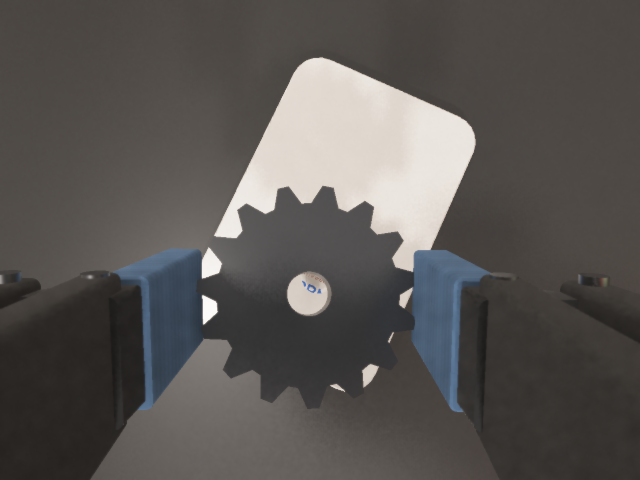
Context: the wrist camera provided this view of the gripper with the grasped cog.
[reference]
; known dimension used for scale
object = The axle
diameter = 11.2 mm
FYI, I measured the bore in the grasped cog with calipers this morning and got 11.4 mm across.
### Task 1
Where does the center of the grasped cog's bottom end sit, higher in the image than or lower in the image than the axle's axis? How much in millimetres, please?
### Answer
lower, 5.4 mm
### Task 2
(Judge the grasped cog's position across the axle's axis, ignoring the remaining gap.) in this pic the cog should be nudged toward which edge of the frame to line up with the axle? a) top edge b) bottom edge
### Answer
a
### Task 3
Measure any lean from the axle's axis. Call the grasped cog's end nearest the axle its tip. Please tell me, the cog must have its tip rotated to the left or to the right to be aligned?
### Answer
To the right.
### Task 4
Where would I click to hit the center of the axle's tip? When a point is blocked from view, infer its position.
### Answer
(317, 277)
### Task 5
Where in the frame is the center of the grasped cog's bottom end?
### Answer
(307, 293)
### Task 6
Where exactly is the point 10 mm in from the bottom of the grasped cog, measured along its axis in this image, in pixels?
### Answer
(309, 293)
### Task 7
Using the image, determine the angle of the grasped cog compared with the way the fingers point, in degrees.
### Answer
14 deg
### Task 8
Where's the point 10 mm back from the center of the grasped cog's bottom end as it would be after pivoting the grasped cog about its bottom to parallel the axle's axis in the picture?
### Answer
(306, 294)
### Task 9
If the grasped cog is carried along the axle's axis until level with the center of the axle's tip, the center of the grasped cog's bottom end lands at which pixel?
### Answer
(309, 293)
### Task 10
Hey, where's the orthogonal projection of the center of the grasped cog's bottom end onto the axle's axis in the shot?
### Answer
(316, 274)
